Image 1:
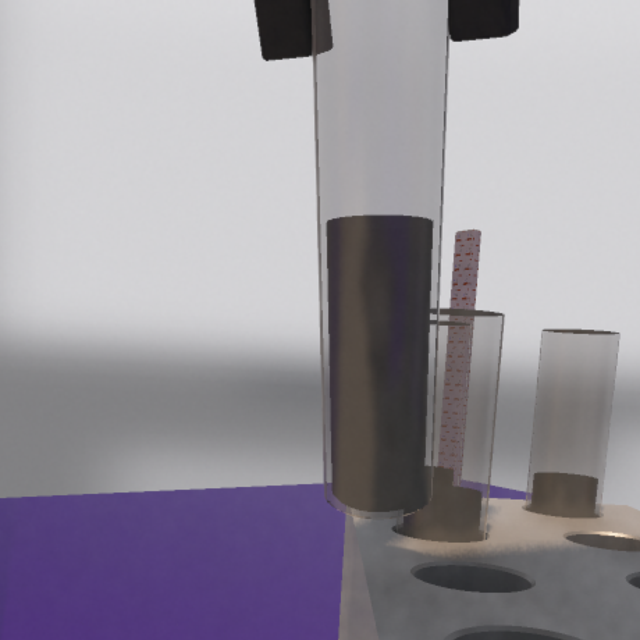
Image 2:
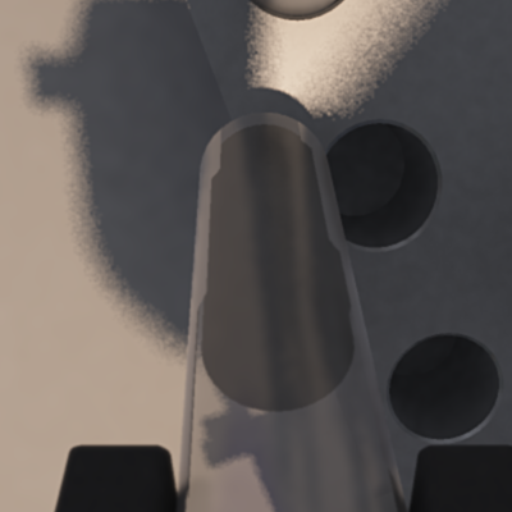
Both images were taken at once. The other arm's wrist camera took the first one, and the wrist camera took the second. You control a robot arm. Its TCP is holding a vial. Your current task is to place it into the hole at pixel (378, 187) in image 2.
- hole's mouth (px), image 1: [472, 575]
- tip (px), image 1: [378, 497]
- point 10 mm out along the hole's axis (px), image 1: [476, 525]
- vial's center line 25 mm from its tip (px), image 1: [378, 380]
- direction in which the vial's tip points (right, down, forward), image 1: [0.01, 0.90, 0.44]
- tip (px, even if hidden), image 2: [264, 175]
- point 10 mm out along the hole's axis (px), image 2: [384, 193]
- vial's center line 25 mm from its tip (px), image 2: [269, 242]
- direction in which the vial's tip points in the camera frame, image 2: [-0.06, -0.63, 0.78]
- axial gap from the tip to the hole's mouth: 12.9 mm
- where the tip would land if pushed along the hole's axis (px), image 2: [264, 168]
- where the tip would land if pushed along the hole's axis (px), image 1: [374, 558]

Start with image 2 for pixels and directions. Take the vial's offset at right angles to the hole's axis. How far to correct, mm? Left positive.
-21.3 mm

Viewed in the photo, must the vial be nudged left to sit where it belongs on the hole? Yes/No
No

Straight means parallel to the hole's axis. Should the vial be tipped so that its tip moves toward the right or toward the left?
Its tip should move toward the right.

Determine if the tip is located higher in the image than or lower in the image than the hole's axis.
higher

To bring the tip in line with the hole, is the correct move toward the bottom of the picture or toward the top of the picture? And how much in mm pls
3.6 mm down

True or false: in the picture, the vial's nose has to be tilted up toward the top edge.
False

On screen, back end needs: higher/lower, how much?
Higher, 17°

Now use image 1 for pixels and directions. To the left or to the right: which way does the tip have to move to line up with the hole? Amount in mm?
20.0 mm right

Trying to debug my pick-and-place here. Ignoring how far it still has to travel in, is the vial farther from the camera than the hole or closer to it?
Farther

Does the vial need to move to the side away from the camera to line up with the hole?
No
